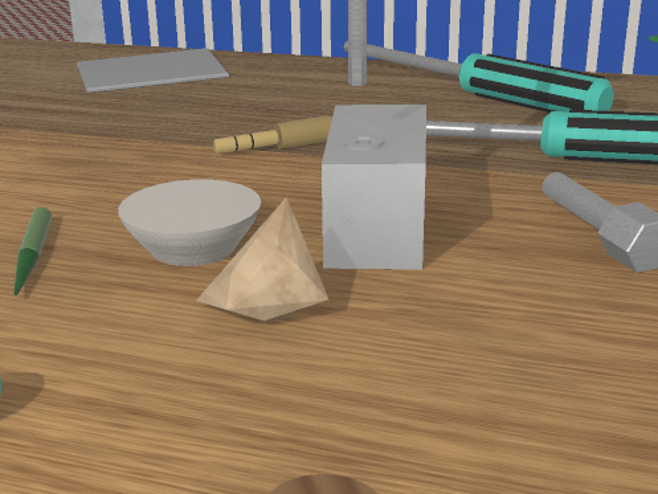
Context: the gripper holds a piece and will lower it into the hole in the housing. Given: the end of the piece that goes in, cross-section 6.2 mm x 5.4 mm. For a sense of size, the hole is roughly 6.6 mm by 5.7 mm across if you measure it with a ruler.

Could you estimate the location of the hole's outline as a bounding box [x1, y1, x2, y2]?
[354, 137, 372, 143]

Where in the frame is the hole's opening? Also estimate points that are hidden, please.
x=363, y=140

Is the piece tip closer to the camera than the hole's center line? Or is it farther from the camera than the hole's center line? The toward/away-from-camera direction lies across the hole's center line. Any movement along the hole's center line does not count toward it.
Farther

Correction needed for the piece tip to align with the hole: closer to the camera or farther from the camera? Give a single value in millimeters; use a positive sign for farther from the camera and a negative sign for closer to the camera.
-4.4

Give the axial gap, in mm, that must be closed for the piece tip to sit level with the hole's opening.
18.5 mm

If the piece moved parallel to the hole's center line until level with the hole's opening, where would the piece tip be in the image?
x=357, y=136

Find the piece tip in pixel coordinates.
x=357, y=84

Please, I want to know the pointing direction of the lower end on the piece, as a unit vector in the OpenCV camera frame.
[0.05, 0.83, 0.56]

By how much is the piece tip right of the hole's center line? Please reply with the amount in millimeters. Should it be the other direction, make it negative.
-2.0

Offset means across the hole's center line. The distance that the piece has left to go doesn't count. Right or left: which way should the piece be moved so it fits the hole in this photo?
right

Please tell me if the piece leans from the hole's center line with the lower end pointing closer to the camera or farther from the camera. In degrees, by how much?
3.2° farther

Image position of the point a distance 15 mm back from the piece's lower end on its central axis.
x=357, y=40

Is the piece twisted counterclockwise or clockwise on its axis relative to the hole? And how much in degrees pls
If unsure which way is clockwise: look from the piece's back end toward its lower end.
Hard to tell from this view: probably between 19.0° clockwise and 16.0° counterclockwise. A closer look or another angle would help.

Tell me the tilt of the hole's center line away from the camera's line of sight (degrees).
71.4

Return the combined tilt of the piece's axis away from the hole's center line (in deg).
3.2
